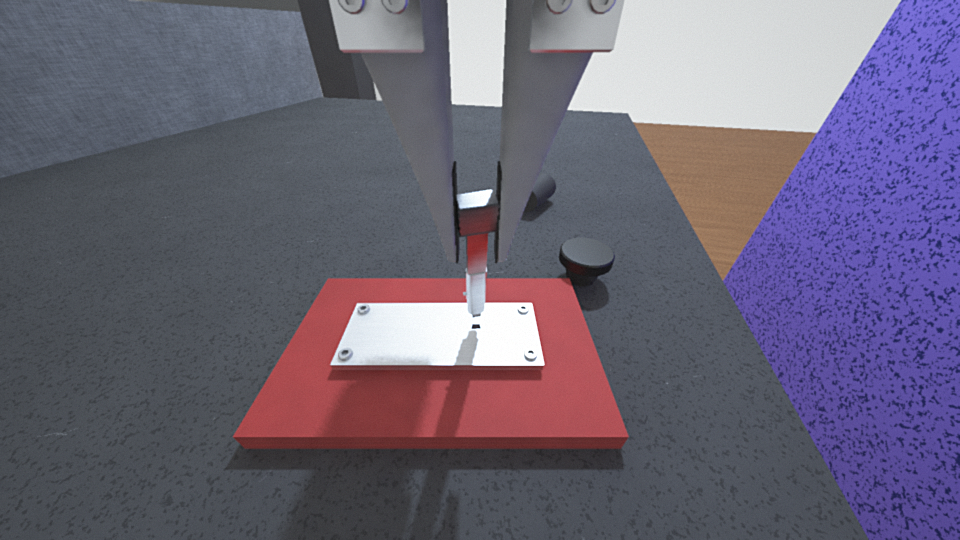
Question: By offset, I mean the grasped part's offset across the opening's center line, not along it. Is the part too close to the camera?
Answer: No.
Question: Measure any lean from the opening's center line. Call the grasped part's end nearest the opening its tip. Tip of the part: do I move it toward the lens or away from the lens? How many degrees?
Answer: Toward the lens, 17°
